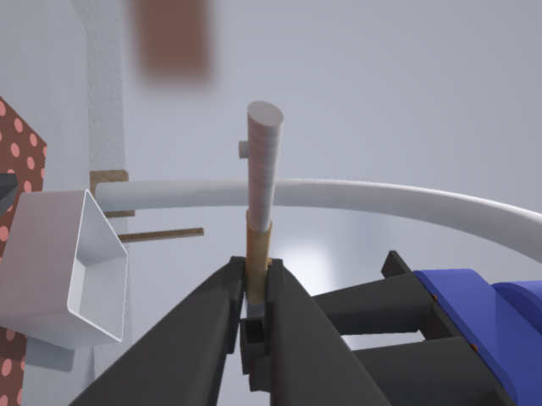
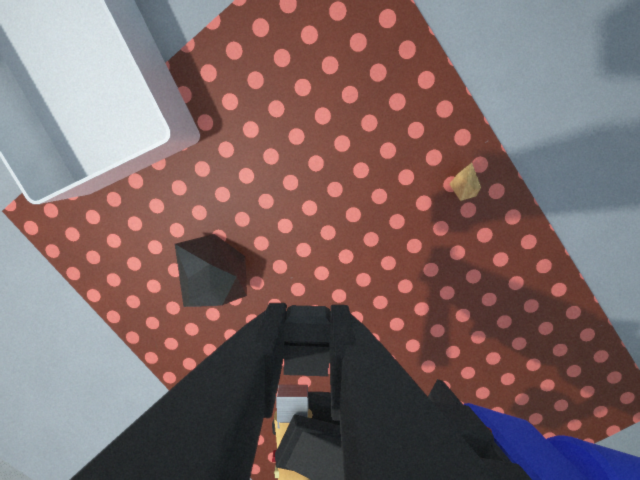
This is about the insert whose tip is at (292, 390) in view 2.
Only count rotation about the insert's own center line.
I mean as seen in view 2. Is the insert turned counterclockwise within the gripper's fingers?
no
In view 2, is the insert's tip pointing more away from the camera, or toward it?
toward
